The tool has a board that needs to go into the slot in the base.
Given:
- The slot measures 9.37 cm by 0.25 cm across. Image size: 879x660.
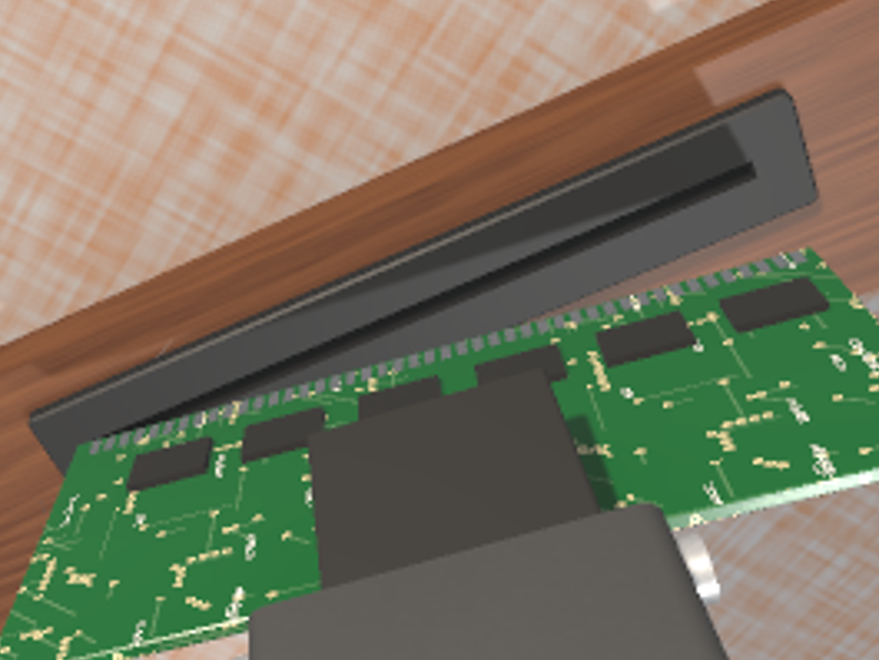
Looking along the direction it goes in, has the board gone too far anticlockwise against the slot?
No
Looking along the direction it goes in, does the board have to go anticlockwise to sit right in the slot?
Yes
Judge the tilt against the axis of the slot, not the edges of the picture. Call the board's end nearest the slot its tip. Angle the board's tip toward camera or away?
toward
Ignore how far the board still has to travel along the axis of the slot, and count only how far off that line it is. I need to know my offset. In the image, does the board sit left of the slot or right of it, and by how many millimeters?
Right of it, 1 mm
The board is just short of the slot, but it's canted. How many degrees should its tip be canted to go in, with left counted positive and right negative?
+3°
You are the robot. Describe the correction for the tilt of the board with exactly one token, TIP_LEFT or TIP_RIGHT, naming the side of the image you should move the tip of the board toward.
TIP_LEFT
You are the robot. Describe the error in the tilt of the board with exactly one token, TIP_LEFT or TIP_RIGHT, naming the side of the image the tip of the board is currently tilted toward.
TIP_RIGHT
